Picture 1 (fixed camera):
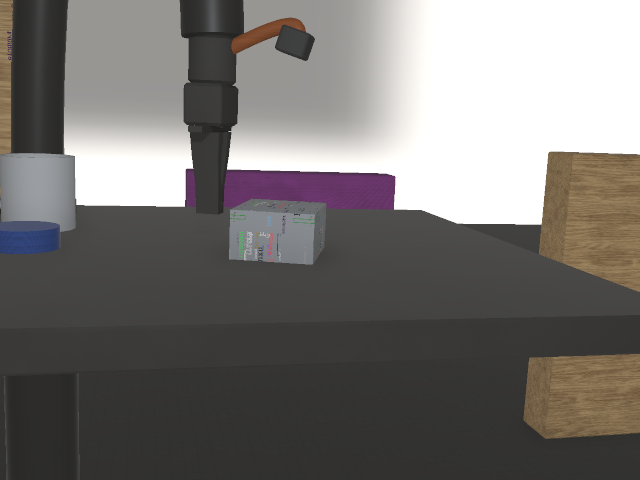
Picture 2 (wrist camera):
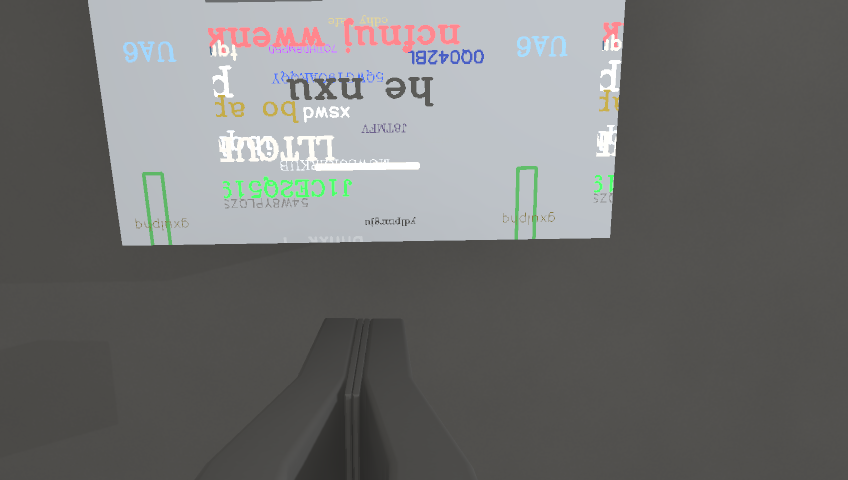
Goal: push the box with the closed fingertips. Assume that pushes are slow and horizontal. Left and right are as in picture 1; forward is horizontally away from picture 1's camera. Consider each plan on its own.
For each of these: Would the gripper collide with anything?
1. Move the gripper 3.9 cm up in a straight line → No.
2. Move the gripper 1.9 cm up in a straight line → No.
